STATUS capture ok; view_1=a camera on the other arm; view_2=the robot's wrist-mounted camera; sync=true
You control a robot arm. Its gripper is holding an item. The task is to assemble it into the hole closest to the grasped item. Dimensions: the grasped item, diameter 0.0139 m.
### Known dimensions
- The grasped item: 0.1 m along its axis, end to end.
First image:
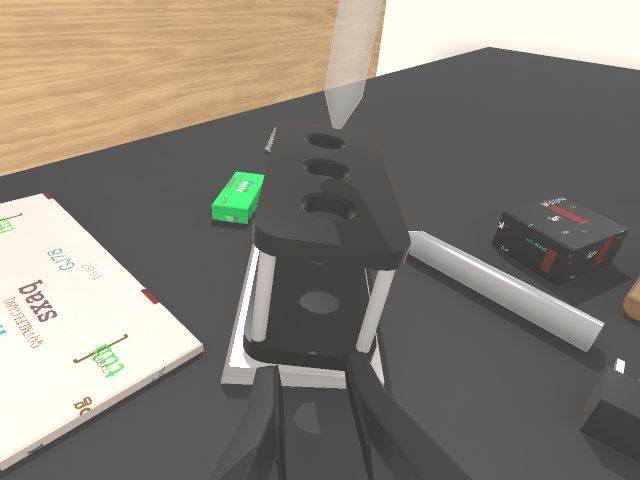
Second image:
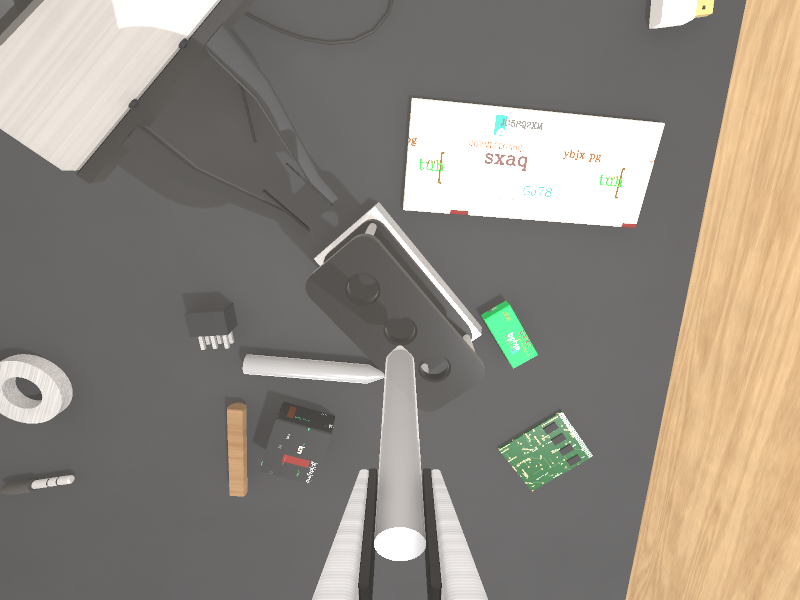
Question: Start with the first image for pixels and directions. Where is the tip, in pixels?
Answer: (336, 127)
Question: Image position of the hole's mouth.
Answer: (326, 168)
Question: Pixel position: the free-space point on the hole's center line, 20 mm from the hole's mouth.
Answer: (335, 118)
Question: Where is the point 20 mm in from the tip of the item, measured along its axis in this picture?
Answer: (347, 71)
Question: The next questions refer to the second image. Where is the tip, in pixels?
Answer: (400, 348)
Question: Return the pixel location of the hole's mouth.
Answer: (400, 330)
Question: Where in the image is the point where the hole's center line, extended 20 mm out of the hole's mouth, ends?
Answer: (399, 348)
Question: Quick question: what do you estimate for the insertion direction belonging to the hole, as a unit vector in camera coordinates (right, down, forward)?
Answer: [0.02, -0.38, 0.93]
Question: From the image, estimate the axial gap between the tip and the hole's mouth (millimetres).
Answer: 16
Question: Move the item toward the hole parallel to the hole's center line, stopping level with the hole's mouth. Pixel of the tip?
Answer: (400, 334)
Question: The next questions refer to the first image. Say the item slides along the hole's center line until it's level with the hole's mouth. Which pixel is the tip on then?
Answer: (329, 167)
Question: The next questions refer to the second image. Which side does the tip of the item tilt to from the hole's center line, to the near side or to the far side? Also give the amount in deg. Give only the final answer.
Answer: 1.4° to the near side
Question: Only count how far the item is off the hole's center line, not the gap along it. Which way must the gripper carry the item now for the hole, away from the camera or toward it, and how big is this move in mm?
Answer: Toward the camera, 2 mm.
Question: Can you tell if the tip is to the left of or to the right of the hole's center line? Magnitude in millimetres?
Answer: 0 mm
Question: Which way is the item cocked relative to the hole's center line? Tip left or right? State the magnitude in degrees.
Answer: 1.0° left
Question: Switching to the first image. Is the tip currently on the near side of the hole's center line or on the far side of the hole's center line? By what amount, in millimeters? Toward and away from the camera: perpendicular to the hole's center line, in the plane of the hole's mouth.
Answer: 2 mm to the far side
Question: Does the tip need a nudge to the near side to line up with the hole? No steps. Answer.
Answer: Yes
